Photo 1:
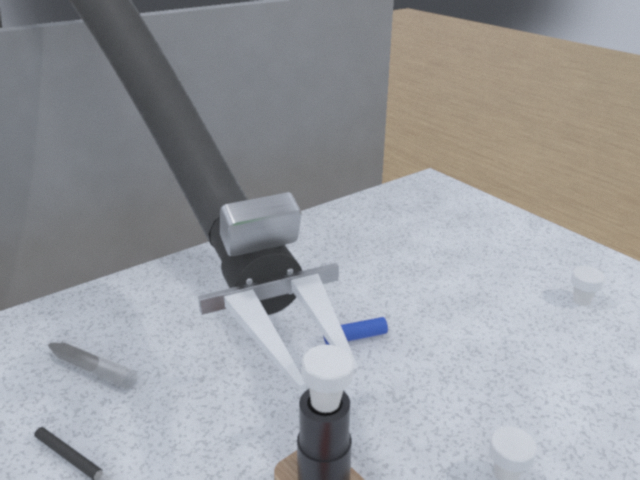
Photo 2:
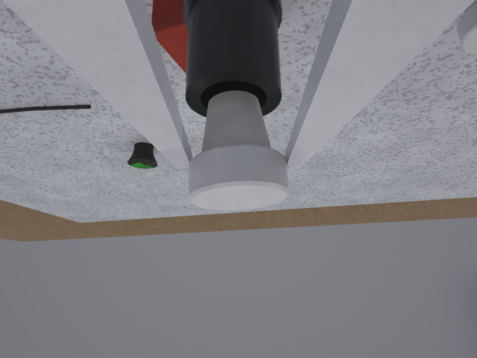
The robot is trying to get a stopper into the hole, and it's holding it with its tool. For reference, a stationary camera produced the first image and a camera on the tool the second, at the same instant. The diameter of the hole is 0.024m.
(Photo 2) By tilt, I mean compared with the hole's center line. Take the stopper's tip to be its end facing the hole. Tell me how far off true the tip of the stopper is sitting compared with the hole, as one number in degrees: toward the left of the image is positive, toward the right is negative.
3°
